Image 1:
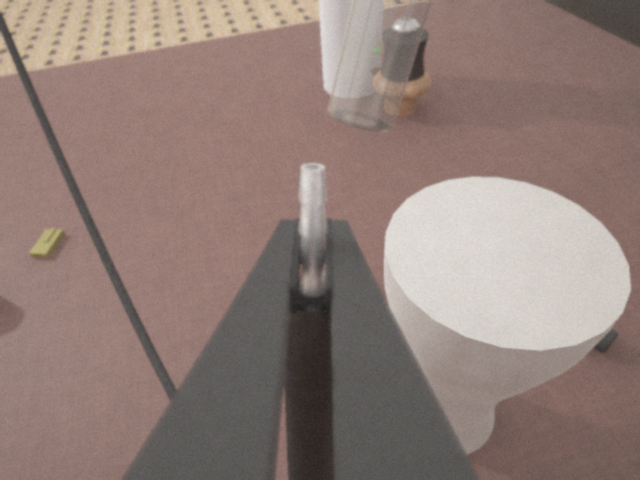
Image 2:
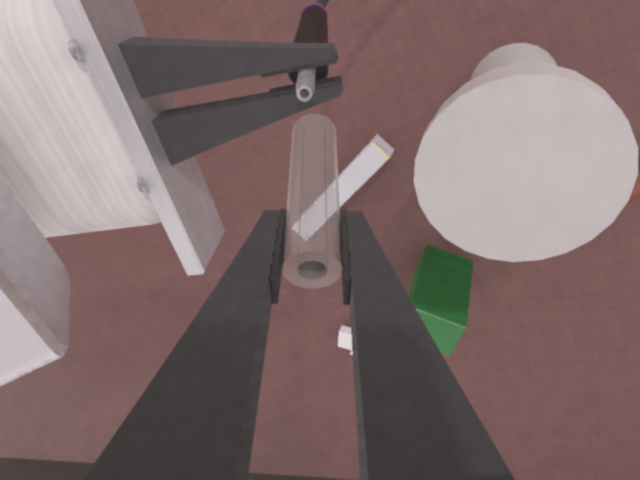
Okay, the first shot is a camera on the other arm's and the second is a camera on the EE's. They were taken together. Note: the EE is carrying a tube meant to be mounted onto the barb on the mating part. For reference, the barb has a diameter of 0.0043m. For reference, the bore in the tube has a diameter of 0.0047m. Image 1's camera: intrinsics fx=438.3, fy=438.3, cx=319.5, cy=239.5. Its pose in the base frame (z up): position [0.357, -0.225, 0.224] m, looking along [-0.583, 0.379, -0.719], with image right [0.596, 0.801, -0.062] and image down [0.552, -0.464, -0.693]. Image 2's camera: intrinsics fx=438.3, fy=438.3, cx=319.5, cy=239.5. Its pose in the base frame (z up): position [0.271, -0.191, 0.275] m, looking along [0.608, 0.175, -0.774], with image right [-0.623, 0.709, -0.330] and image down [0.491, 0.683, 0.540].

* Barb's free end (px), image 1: [312, 167]
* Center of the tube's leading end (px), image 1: [359, 120]
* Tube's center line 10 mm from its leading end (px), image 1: [380, 42]
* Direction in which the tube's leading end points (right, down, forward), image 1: [-0.22, 0.85, 0.49]
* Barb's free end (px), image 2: [304, 93]
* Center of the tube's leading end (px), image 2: [314, 132]
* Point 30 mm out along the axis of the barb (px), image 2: [296, 150]
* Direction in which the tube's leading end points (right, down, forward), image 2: [0.00, -0.74, 0.68]
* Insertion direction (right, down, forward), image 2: [0.01, -0.57, 0.82]
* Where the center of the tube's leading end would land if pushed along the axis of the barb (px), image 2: [314, 121]
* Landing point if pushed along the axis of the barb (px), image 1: [357, 165]

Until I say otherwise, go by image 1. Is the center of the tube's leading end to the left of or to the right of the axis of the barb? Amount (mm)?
6.4 mm right

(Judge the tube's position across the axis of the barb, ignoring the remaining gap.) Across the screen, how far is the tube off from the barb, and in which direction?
6.4 mm to the right

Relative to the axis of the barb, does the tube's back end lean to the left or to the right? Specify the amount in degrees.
12° right

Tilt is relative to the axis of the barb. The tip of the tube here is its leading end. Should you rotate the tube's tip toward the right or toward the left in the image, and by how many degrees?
Toward the right, 12°

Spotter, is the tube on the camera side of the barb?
No

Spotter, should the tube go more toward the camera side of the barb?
Yes
